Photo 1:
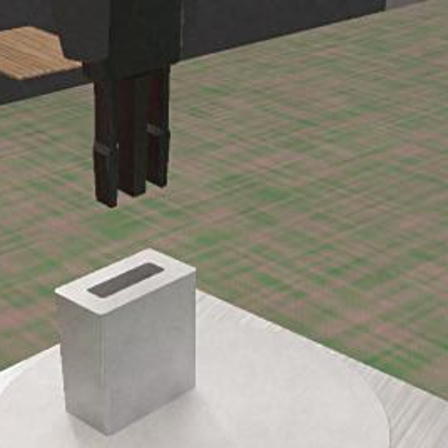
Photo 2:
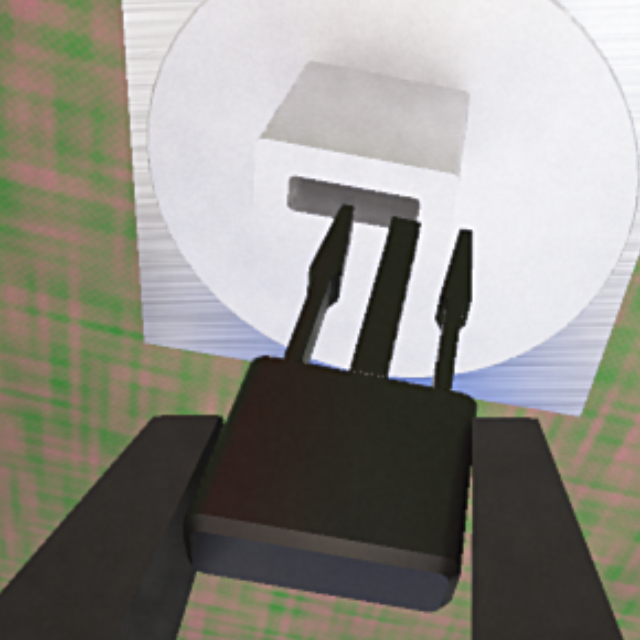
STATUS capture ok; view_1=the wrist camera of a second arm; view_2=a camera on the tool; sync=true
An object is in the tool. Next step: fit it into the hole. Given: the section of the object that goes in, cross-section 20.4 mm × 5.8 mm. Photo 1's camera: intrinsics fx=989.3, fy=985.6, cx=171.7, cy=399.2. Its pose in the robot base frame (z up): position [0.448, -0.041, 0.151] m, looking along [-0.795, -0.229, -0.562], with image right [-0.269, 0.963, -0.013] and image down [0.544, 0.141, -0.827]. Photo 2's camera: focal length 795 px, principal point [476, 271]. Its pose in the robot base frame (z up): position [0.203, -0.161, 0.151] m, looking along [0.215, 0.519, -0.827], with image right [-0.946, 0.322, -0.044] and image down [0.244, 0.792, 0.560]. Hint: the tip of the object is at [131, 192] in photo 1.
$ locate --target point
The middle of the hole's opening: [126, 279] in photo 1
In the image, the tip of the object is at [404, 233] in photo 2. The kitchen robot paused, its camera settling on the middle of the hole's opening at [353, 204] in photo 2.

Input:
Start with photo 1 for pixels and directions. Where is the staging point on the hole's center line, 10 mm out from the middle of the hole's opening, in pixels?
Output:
[124, 241]

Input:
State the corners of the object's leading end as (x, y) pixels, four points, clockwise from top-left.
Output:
[95, 200], [151, 177], [167, 185], [111, 208]

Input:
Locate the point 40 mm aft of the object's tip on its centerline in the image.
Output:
[132, 24]

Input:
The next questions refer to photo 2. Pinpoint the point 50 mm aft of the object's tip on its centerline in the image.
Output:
[321, 563]

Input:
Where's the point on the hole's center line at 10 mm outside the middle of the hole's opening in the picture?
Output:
[342, 237]

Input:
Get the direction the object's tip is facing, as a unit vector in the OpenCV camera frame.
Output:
[0.08, -0.62, 0.78]

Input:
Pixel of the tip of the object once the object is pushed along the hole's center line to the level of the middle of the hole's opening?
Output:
[418, 175]

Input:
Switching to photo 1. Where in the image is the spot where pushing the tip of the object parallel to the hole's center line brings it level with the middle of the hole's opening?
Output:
[134, 258]

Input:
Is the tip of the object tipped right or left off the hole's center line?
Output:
left

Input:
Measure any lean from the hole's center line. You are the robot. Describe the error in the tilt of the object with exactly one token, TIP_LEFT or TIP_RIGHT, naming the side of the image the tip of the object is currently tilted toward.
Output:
TIP_LEFT

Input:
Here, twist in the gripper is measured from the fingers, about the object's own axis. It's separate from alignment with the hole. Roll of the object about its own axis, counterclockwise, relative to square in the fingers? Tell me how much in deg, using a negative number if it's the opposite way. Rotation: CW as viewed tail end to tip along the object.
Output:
-10

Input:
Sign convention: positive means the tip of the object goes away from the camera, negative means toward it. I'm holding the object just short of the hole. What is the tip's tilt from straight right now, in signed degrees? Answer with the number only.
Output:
4

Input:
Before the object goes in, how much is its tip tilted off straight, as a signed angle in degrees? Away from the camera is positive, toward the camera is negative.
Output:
+4°

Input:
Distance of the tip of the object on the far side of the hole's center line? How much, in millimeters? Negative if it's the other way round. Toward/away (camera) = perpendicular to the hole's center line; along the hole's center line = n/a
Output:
12

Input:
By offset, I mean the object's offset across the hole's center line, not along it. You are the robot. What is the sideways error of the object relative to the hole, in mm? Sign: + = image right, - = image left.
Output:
+2 mm

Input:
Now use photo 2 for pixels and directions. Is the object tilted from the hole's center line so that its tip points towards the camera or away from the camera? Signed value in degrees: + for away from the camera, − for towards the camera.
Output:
-5

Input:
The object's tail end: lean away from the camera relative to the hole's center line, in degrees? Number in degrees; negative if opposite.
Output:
5

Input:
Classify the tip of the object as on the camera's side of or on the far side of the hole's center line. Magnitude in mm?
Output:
camera's side, 8 mm

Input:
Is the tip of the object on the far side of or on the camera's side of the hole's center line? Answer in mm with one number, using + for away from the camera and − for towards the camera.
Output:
-8
